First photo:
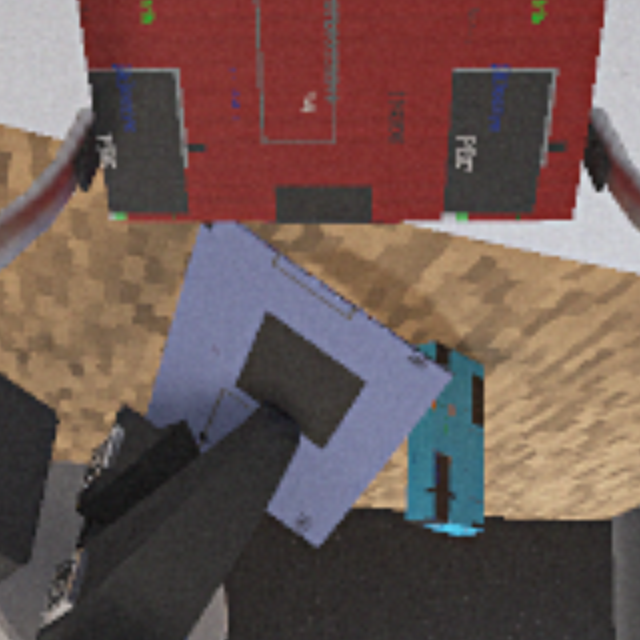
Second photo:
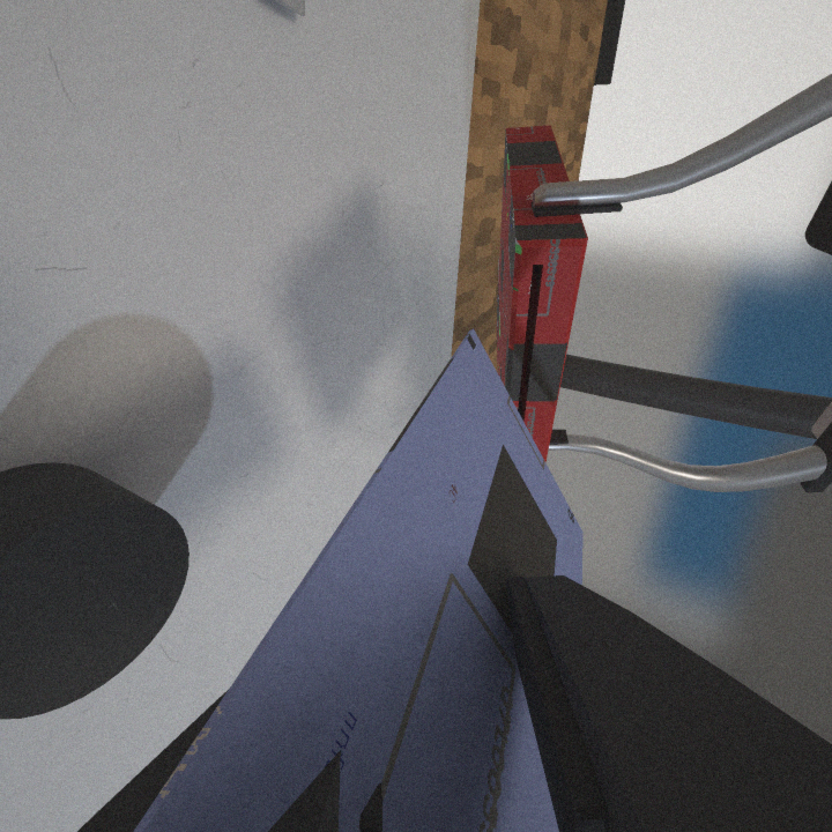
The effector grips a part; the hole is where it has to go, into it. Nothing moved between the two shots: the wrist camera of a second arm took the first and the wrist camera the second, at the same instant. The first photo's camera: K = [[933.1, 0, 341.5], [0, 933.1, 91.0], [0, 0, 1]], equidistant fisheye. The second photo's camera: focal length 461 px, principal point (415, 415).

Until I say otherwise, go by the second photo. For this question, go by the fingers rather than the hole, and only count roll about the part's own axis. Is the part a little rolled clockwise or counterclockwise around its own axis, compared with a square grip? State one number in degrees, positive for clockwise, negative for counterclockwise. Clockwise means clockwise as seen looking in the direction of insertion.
-26

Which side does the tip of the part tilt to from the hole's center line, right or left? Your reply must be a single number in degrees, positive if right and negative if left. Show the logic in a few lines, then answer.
Tip at (530, 438)
50 mm back along its center line: (489, 640)
If it were straight, that would be at (553, 704)
The difference has a component of 54.8 px left
At about 7.65 px/mm, that's 54.8 / 7.65 = 7.2 mm
Its rear end leans asin(7.2 / 50) = 8° that way, so its tip points right
=> 8

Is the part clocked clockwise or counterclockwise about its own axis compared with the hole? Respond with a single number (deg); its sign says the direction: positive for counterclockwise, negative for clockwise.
31

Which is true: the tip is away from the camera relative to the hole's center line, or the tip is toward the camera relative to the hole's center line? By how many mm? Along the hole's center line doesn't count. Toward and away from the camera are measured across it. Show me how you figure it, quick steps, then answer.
The second photo: tip at (530, 438), hole at (526, 369)
The first photo: tip at (327, 287), hole at (315, 193)
Let g be the gap along the axis, d the offset away from the second photo's camera, and s the offset to the right in the second photo
s ≈ -0.4 mm
In the second photo it looks 14.7 mm out along the axis: 0.65 g + 0.76 d = 14.7
In the first photo it looks 1.8 mm across the axis (right is positive): 0.98 d - 0.18 s = 1.8
Solving: g = 20.6 mm, d = 1.8 mm
=> Away, 1.8 mm

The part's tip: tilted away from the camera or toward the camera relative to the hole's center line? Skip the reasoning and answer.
Away

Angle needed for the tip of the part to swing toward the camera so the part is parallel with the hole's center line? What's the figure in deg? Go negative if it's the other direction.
19
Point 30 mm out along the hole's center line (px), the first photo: (318, 325)
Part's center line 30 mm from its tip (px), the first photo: (285, 372)
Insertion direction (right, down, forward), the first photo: [0.00, -0.87, -0.49]
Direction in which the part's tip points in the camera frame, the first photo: [0.29, -0.72, -0.63]
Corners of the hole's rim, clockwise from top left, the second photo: (532, 266), (543, 266), (521, 442), (514, 442)
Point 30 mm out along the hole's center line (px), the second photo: (535, 468)
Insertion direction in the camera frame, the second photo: [0.10, -0.72, 0.68]
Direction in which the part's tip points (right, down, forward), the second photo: [0.31, -0.47, 0.83]
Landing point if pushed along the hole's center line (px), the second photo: (525, 375)
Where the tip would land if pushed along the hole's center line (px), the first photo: (326, 192)
